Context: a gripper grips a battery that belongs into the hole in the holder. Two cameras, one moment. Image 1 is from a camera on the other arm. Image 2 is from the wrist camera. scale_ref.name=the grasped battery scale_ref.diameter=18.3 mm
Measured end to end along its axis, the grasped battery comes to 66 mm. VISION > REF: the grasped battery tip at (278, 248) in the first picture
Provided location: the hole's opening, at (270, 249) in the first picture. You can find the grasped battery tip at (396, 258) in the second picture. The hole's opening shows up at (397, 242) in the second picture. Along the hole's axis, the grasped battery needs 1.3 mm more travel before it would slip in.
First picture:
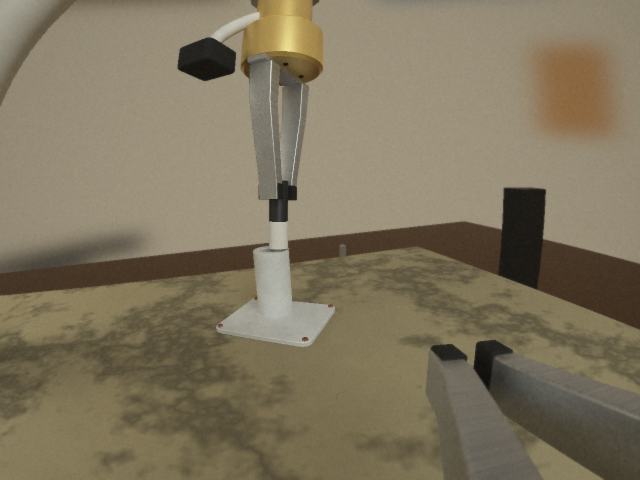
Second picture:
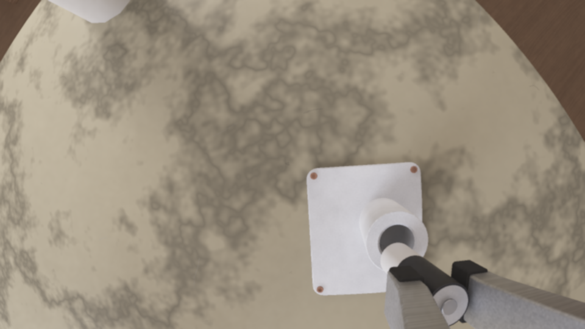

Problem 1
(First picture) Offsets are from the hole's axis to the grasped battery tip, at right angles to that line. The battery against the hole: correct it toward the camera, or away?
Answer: away
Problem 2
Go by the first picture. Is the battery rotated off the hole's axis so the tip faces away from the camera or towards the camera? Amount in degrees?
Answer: 7.3° towards
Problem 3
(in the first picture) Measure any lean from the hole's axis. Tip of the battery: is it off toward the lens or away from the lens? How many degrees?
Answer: Toward the lens, 7.3°
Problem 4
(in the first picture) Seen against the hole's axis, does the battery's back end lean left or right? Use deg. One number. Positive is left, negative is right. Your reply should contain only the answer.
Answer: -4.0
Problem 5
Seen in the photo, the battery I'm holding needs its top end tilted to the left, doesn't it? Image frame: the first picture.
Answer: Yes
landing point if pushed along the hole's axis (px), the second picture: (395, 258)
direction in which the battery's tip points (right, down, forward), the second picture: [0.00, 0.00, 1.00]
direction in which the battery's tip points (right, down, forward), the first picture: [-0.01, 1.00, 0.08]
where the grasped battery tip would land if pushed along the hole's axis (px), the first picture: (278, 250)
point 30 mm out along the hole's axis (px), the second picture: (408, 258)
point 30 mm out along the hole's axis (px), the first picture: (268, 219)
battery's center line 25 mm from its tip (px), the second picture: (412, 273)
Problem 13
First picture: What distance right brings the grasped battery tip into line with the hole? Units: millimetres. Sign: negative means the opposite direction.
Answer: -7.4
